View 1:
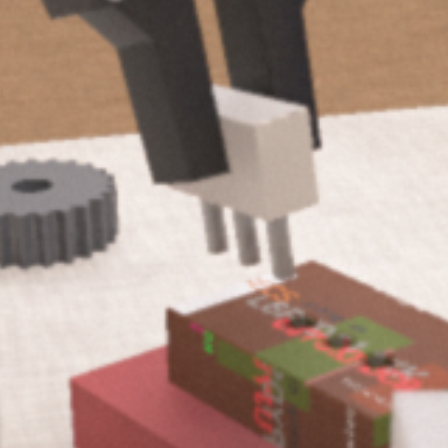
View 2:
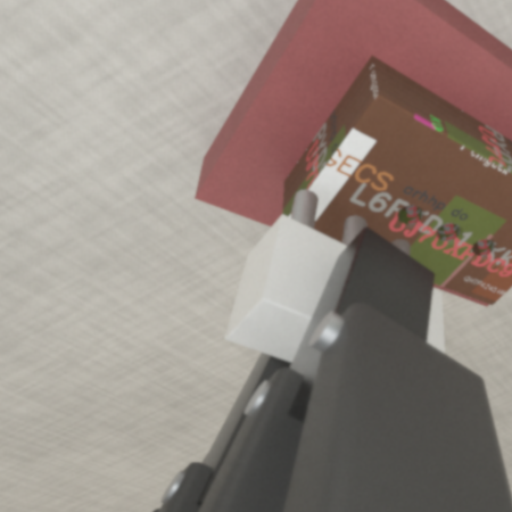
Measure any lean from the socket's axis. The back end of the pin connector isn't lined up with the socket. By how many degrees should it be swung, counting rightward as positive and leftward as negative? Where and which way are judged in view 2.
+7°
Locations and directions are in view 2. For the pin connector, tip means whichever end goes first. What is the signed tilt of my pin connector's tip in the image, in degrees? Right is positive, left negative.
7°
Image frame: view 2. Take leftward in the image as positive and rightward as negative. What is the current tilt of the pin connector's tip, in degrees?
-7°
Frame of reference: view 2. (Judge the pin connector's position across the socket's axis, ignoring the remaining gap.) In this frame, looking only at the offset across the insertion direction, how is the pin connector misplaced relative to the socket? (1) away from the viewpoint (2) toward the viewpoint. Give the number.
2
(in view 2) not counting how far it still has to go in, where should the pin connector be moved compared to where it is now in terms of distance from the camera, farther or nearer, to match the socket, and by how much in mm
farther, 16 mm
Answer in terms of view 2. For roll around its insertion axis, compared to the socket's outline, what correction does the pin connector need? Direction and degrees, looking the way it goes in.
Counterclockwise 2°
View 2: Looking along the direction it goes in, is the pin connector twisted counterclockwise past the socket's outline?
No.
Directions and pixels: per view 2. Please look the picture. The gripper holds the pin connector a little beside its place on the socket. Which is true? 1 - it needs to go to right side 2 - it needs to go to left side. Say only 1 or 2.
1
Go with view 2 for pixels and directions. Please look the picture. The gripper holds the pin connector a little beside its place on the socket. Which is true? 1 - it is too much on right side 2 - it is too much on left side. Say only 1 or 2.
2
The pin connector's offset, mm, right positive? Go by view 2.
-21 mm
